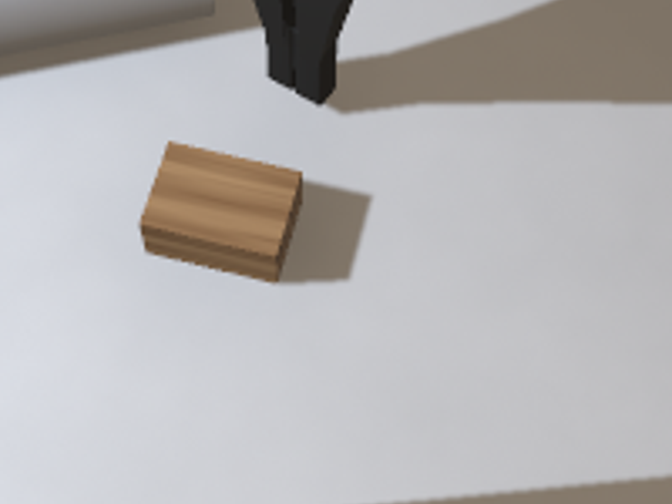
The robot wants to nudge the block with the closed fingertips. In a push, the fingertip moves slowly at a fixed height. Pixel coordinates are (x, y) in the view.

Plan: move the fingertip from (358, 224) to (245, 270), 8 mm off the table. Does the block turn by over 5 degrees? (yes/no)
yes
